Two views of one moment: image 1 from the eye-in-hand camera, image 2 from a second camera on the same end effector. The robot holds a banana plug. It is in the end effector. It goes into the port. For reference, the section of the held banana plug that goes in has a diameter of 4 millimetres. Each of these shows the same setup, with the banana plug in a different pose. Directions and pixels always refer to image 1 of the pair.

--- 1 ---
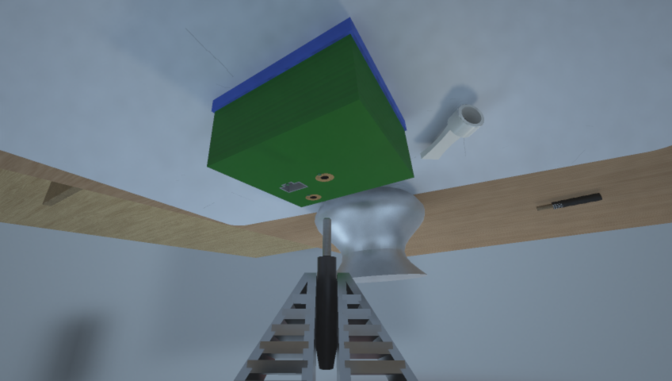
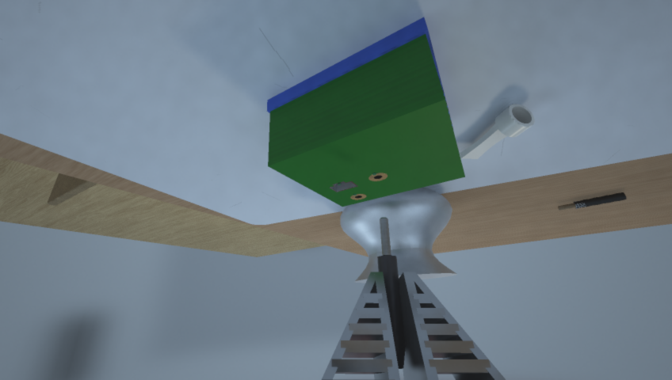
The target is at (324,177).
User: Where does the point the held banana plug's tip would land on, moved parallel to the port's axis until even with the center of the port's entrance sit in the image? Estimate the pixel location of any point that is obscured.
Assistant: (324,178)
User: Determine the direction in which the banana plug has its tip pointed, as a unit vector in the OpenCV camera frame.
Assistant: [0.00, -0.92, 0.40]

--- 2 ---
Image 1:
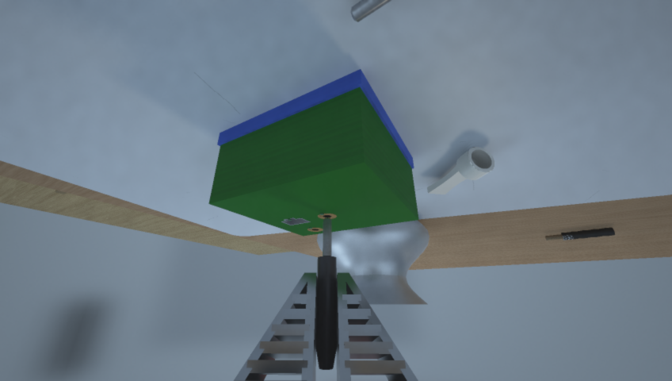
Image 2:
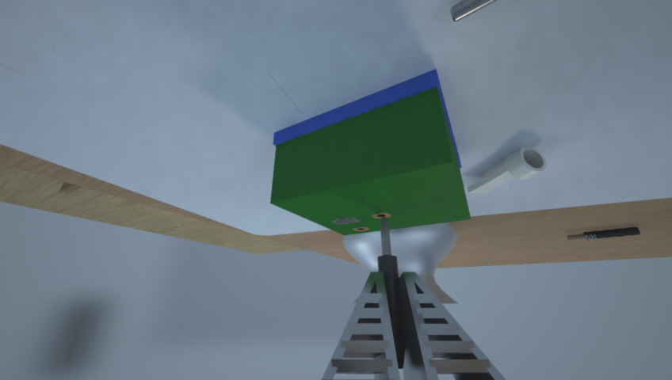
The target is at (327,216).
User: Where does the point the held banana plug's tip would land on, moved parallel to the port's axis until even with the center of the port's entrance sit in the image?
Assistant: (327,213)
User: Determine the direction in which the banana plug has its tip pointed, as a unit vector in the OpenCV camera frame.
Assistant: [0.01, -0.92, 0.40]

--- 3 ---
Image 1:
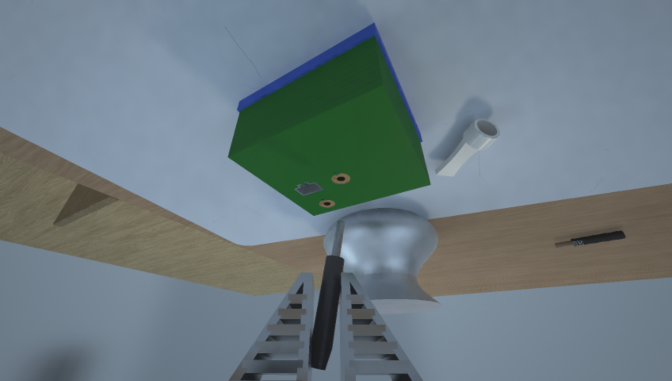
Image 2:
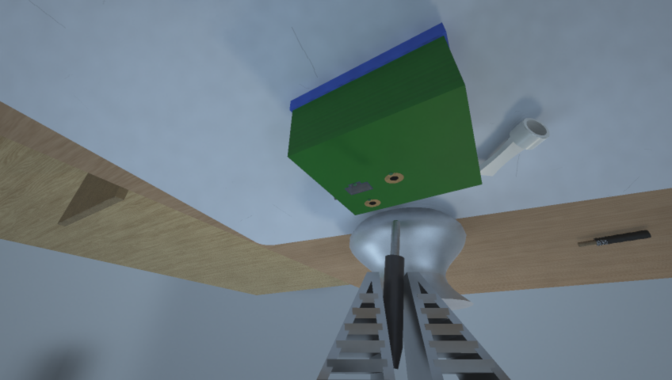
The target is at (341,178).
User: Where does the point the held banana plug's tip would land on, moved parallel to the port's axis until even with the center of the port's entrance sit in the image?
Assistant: (340,186)
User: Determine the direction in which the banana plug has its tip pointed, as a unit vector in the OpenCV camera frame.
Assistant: [0.17, -0.84, 0.51]

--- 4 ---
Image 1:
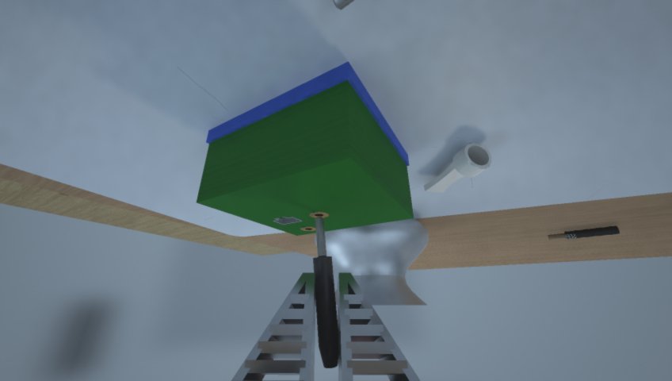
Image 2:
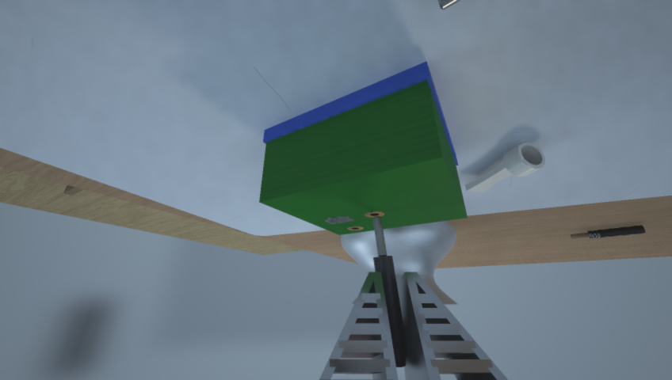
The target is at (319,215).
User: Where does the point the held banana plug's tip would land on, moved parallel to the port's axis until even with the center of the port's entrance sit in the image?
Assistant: (319,212)
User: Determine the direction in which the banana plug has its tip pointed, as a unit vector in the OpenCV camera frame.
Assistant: [-0.09, -0.94, 0.32]

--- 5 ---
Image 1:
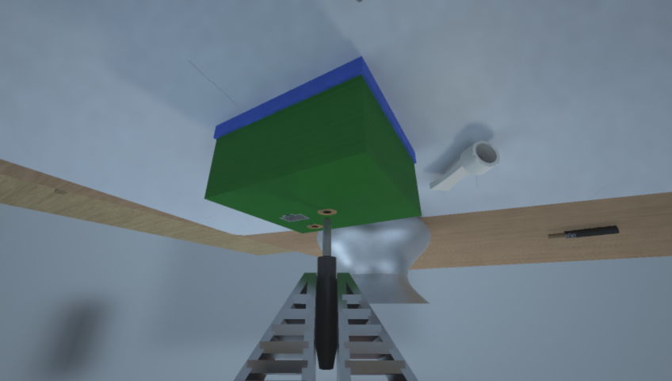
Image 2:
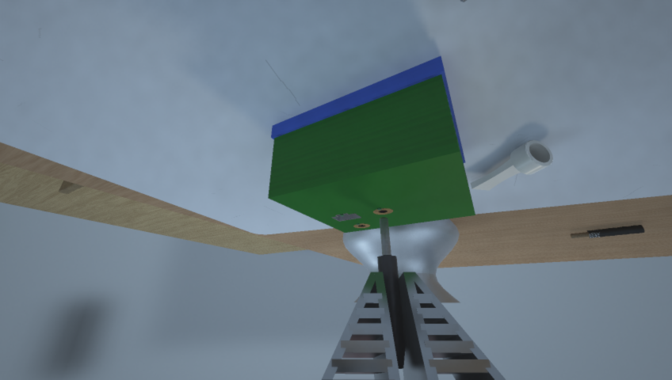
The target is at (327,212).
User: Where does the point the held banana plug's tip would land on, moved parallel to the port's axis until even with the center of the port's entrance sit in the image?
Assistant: (327,212)
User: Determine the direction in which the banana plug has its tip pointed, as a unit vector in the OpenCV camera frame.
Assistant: [0.00, -0.92, 0.40]
